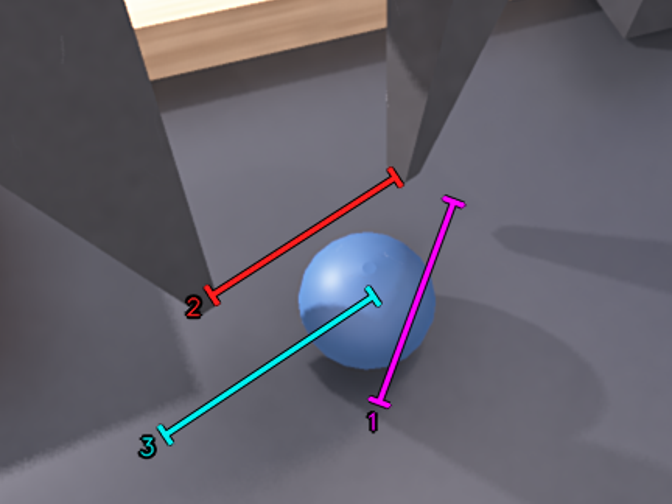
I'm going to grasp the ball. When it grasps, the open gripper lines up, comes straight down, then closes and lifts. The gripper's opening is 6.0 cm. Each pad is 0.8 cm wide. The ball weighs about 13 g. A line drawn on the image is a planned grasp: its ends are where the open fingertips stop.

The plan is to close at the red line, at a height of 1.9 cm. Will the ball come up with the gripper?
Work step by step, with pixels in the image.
Open fingertips: (211, 295) and (395, 177)
Way in: clear.
Between the pads: nothing. They close 0.3 cm to the side of it.
Answer: No
